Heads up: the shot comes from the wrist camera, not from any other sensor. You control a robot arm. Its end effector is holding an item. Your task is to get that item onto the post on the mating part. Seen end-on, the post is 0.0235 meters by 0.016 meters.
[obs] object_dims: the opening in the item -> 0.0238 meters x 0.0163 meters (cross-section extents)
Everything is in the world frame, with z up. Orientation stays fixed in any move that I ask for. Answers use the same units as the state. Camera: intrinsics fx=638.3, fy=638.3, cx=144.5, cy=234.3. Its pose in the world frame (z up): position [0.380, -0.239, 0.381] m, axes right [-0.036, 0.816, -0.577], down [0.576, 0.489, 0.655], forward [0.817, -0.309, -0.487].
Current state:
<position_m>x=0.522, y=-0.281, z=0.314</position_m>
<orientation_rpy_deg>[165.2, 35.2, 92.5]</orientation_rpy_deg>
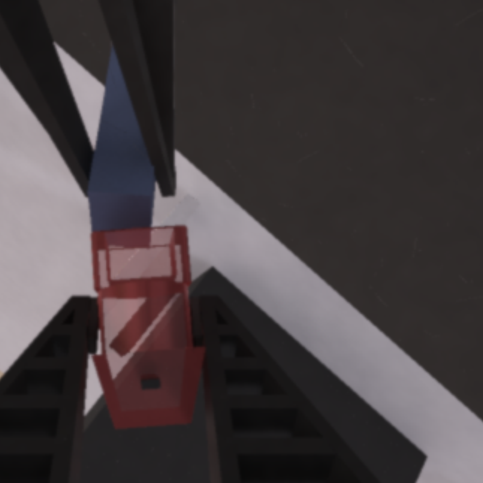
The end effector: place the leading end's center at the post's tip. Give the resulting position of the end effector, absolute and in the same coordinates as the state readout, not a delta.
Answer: x=0.526, y=-0.290, z=0.310
